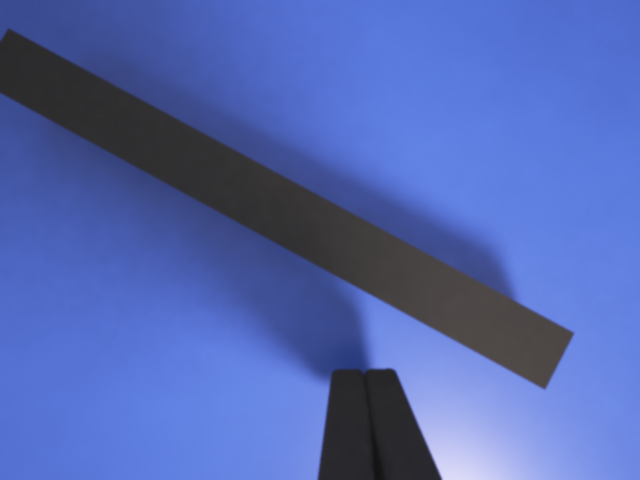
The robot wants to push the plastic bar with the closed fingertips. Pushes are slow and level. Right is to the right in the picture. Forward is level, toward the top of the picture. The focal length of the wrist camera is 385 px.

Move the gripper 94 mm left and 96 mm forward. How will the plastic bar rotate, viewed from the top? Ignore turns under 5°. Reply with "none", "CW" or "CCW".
CW

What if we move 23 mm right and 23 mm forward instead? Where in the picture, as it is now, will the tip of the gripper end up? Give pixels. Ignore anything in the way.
(439, 317)

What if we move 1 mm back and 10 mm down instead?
(360, 387)

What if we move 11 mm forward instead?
(363, 358)
